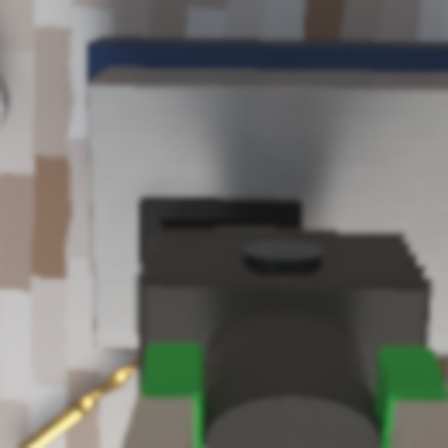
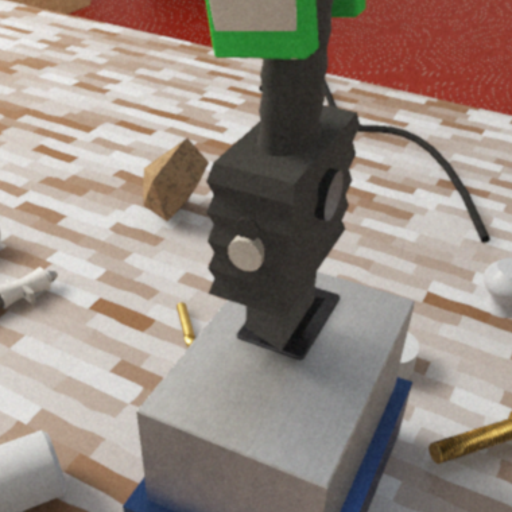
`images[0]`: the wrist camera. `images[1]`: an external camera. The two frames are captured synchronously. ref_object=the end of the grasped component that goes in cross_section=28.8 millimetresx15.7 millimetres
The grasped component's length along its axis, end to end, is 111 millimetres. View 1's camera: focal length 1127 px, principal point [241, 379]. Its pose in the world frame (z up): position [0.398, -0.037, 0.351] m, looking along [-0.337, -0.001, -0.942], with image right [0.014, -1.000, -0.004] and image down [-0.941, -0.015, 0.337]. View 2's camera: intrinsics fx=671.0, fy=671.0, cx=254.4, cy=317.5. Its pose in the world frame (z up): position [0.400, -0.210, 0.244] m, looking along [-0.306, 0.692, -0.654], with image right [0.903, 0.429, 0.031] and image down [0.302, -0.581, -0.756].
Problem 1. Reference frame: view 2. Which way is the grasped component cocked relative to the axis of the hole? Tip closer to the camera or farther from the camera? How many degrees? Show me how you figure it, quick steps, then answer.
Tip at [277, 319]
50 mm back along its center line: [286, 194]
If it were straight, that would be at [286, 194]
The difference has a component of 0.0 px closer to the camera
At about 1.71 px/mm, that's 0.0 / 1.71 = 0.0 mm
Its tail end leans asin(0.0 / 50) = 0° that way
Final answer: 0 deg

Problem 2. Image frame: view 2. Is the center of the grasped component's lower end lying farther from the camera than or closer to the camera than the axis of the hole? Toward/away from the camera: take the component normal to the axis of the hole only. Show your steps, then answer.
View 2: tip at [277, 319], hole at [290, 314]
View 1: tip at [274, 260], hole at [220, 252]
Let g be the gap along the axis, d the offset away from view 2's camera, and s the offset to the right in view 2
s ≈ -4.5 mm
In view 2 it looks -2.4 mm out along the axis: 0.76 g + 0.65 d + 0.01 s = -2.4
In view 1 it looks 12.9 mm across the axis (right is positive): -0.9 d - 0.43 s = 12.9
Solving: g = 7.3 mm, d = -12.2 mm
Final answer: Closer
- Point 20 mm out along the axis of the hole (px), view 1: [218, 272]
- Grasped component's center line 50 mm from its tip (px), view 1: [280, 321]
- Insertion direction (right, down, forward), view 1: [0.00, -0.34, 0.94]
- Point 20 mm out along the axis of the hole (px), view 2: [294, 270]
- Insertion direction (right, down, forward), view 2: [-0.03, 0.76, 0.65]
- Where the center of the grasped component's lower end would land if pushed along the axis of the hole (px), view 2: [276, 335]
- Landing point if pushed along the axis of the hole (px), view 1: [273, 253]

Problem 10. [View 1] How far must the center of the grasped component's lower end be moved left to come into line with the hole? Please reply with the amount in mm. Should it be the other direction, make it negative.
13.0

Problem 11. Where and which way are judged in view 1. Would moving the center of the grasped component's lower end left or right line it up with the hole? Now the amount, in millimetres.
Left, 13.0 mm
